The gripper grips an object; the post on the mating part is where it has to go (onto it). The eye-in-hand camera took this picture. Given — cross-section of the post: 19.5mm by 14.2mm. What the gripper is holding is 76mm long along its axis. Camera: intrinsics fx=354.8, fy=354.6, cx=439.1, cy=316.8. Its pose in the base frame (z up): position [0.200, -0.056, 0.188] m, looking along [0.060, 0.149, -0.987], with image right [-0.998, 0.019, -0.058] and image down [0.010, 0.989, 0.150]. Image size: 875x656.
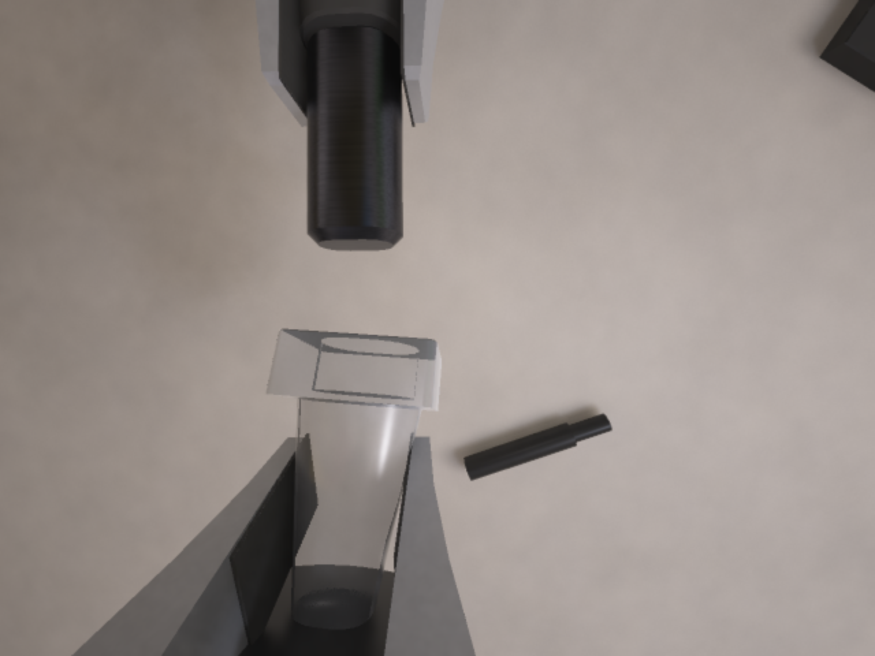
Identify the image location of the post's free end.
(356, 245)
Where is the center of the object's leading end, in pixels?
(370, 346)
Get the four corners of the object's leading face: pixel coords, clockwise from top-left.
(275, 327), (437, 338), (442, 361), (323, 352)
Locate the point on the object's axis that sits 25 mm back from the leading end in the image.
(352, 479)
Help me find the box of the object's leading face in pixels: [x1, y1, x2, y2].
[275, 327, 442, 361]
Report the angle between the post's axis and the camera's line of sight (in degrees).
77.3
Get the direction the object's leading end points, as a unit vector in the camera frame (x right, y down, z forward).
[0.08, -0.96, 0.28]
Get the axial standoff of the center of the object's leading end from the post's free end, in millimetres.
20.9
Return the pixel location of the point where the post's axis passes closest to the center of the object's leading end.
(356, 346)
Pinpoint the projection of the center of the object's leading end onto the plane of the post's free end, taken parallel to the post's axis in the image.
(370, 245)
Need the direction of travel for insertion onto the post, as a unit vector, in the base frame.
[0.00, -0.98, -0.17]
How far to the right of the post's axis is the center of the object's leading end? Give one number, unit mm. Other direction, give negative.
+2.8
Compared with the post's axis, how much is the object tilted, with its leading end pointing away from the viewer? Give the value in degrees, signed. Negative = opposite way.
+13.3
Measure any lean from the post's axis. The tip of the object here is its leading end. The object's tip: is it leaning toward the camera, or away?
away
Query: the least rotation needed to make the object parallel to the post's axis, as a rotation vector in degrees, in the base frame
[-15, -1, 4]
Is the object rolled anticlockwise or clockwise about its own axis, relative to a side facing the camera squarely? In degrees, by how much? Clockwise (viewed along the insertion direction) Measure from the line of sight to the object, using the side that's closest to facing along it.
14.6° anticlockwise
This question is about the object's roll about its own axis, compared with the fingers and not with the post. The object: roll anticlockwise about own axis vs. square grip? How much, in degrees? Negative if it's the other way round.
+2.0
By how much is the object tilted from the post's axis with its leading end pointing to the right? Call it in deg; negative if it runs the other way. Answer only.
+8.0
